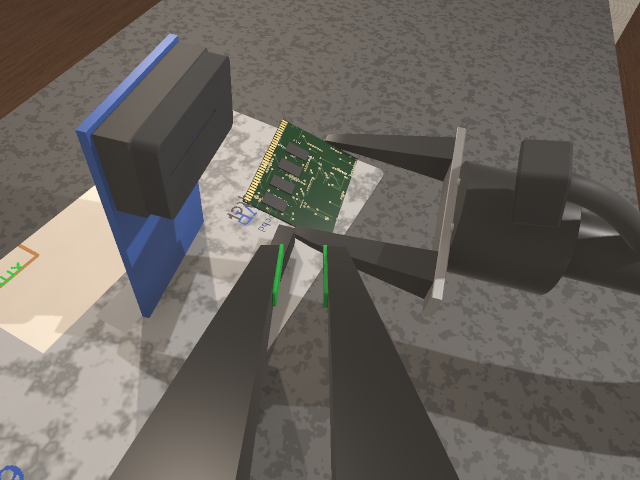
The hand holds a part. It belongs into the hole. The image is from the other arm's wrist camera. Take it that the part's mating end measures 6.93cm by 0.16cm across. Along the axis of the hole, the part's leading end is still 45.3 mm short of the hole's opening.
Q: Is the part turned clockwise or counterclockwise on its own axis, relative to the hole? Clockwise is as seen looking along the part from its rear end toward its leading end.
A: Counterclockwise
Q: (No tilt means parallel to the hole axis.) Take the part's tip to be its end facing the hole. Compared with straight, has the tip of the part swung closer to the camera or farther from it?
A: closer
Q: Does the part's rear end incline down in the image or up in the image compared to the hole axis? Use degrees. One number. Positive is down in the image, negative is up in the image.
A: 14
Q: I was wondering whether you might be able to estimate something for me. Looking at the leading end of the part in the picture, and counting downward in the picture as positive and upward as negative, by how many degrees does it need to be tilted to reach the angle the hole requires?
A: +14°
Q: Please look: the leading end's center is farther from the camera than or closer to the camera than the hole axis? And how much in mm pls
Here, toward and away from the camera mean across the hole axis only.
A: 0 mm
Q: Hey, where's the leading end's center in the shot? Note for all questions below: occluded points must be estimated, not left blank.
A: (263, 157)
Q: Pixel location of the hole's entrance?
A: (194, 141)
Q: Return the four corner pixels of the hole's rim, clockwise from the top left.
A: (214, 109), (215, 112), (170, 177), (169, 175)
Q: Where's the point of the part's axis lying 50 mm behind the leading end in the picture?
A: (334, 194)
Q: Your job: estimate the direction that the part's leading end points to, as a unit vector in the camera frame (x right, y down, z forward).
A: [-0.88, -0.43, -0.18]
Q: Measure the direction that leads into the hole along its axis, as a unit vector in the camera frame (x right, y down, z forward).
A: [-0.97, -0.24, 0.09]
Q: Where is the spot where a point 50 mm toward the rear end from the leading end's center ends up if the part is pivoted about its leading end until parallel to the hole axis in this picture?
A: (342, 176)
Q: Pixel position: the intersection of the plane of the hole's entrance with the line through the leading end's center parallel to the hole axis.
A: (194, 141)
